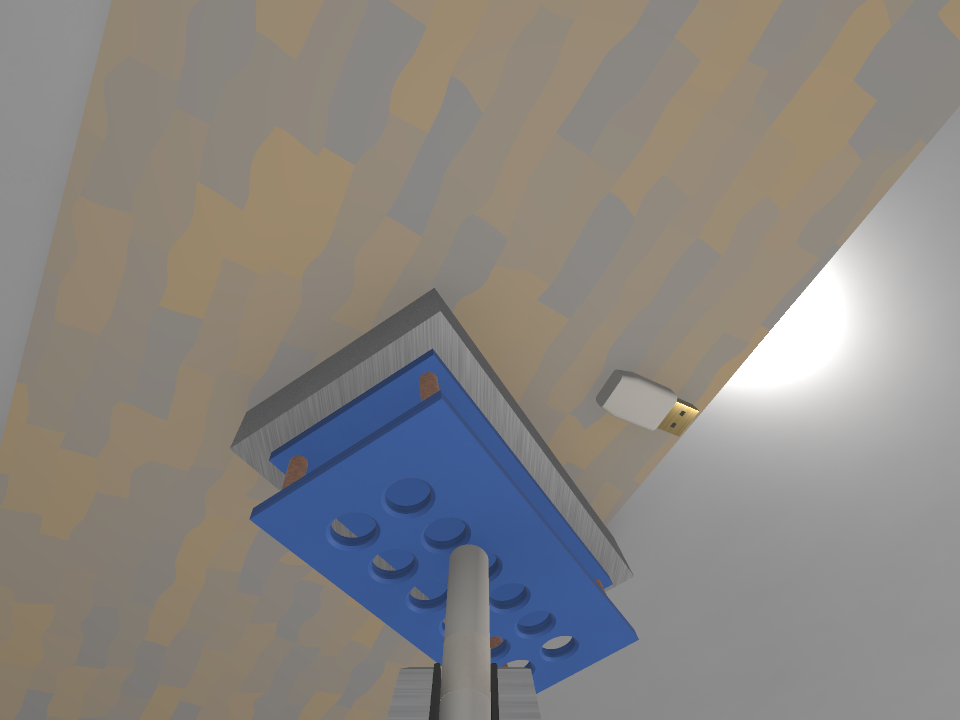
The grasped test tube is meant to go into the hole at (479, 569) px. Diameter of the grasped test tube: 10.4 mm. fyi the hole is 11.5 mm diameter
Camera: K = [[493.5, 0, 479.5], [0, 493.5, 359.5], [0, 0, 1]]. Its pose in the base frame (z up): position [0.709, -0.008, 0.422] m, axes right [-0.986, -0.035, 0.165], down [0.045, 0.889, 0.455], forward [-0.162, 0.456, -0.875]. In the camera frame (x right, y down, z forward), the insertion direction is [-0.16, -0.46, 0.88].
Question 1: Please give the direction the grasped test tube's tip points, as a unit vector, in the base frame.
[-0.16, -0.02, -0.99]
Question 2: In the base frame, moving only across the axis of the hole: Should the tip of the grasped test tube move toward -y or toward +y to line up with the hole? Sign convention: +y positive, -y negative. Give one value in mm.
6.5
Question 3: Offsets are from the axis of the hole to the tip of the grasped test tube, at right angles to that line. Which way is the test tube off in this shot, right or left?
It's off to the left.
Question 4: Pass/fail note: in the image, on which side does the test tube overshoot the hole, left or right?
Left
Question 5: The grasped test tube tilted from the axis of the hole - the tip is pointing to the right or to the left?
Right
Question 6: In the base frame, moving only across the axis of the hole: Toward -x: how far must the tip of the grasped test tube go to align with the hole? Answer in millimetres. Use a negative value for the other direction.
3.2
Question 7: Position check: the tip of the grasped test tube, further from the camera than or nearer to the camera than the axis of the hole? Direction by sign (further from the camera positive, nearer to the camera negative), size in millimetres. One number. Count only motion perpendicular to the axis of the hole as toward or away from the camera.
-6.9
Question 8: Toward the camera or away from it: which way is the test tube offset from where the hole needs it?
Toward
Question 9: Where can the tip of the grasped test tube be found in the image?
(468, 556)
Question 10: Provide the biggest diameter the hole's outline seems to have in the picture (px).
41 px
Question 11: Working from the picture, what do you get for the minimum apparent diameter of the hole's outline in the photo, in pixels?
28 px
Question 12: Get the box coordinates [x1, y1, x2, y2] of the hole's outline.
[458, 554, 499, 583]
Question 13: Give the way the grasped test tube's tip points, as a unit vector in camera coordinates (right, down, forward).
[0.00, -0.47, 0.88]
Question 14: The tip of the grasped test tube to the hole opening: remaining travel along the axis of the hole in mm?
0.9 mm
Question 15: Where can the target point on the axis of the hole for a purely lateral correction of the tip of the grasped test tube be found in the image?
(479, 572)
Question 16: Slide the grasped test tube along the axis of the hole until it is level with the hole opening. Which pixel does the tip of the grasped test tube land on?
(468, 554)
